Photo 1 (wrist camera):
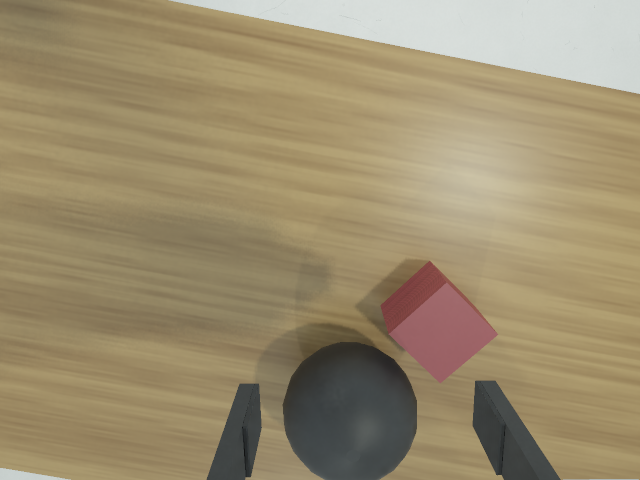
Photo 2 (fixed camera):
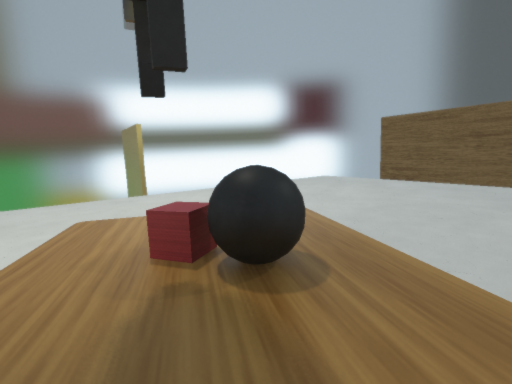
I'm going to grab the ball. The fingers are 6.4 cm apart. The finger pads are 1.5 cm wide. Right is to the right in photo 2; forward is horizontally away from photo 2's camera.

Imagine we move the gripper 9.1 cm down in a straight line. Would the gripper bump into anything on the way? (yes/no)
yes
